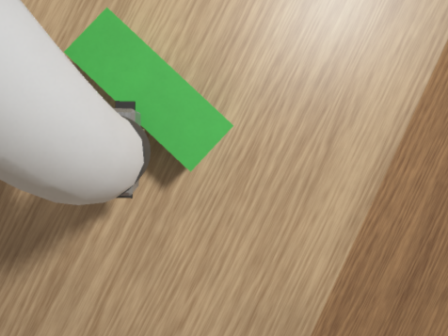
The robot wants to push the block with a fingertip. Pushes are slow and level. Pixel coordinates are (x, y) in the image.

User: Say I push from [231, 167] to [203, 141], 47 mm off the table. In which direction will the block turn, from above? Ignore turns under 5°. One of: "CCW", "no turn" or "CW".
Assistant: no turn
